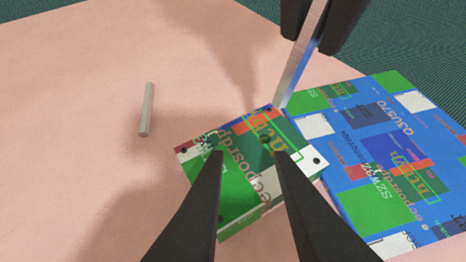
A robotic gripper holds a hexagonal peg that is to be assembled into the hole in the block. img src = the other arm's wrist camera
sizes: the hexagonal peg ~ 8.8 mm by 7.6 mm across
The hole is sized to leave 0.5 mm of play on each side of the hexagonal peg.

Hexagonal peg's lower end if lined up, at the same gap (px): x=269, y=106
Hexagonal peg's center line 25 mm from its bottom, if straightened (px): x=286, y=66
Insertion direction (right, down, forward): [0.03, 0.61, 0.79]
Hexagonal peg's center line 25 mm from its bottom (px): x=292, y=72

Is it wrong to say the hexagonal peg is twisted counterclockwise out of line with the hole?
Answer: No
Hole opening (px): x=264, y=138
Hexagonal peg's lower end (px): x=278, y=102
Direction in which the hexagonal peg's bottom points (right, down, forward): [-0.05, 0.48, 0.88]

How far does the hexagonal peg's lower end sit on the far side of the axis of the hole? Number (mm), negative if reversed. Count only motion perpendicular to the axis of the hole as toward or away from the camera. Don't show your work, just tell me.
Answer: 4.3

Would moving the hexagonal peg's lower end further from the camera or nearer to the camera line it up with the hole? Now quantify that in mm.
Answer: 4.3 mm nearer

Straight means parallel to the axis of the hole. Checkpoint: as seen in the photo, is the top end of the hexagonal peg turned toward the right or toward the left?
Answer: right

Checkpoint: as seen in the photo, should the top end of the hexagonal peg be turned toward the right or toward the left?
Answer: left
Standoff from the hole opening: 31.0 mm

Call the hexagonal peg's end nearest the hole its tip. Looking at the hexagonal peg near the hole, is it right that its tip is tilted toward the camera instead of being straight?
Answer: No

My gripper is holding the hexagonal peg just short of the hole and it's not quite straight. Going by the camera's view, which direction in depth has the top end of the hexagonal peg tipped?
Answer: Toward the camera
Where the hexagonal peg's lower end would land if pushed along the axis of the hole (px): x=272, y=134
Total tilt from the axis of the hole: 10.0°
